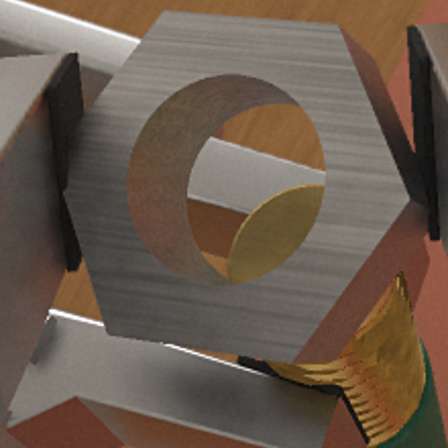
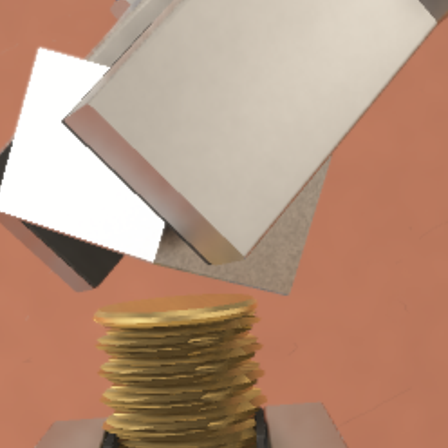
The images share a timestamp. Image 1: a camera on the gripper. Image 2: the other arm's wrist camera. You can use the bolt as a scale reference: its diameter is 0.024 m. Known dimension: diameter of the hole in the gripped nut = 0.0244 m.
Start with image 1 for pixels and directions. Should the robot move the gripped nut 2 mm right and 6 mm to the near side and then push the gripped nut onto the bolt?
Not yet. Swing the gripped nut's tail end 13 degrees right and 17 degrees to the far side, pivoting on its leading end. Then make that move, and guide it straight on.
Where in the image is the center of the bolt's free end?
x=311, y=259
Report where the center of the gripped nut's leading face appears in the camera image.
x=274, y=195
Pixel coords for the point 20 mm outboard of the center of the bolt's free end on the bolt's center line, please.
x=286, y=191
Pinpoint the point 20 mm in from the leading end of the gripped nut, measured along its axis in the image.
x=225, y=177
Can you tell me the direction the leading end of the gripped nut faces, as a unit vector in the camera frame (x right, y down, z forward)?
[0.23, 0.29, 0.93]
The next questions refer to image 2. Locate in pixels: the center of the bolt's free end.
x=175, y=302
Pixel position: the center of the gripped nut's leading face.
x=139, y=247
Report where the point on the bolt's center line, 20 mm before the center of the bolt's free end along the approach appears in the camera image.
x=163, y=159
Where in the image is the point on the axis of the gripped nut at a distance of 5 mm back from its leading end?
x=150, y=211
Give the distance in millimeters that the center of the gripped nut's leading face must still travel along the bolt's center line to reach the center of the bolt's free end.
8 mm
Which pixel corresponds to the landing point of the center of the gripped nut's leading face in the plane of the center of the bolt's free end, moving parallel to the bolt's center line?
x=145, y=309
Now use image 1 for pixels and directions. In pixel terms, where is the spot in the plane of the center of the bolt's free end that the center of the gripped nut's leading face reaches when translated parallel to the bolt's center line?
x=284, y=223
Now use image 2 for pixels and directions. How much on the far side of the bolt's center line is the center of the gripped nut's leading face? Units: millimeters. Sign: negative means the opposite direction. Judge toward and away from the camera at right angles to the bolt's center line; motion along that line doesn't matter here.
-5
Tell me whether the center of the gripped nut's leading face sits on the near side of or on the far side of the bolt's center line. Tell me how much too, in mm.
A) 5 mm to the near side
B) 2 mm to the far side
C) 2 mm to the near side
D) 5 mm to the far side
A
